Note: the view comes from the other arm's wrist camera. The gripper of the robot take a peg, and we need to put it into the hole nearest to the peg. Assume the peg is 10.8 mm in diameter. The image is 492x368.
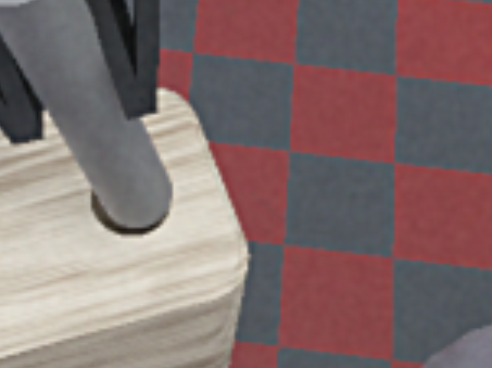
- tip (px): (137, 193)
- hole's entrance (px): (130, 200)
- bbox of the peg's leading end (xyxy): [102, 158, 173, 228]
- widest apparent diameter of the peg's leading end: 72 px
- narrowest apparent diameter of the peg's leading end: 68 px
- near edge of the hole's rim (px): (127, 236)
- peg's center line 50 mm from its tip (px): (67, 63)
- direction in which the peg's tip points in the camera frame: [0.20, 0.48, 0.85]
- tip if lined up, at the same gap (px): (133, 164)
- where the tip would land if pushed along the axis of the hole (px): (134, 228)
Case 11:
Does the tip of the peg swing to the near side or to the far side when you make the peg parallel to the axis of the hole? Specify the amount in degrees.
near side, 11.6 degrees
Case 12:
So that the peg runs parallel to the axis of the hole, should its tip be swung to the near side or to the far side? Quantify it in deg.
near side, 11.6 degrees
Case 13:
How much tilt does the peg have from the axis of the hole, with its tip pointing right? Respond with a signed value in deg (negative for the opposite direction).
11.7
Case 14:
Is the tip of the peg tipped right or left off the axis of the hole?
right
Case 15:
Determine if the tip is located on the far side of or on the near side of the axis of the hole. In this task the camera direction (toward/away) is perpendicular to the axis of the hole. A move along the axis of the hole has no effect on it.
near side
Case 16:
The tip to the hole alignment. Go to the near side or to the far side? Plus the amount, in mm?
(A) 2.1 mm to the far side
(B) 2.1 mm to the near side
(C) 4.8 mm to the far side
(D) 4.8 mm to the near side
C
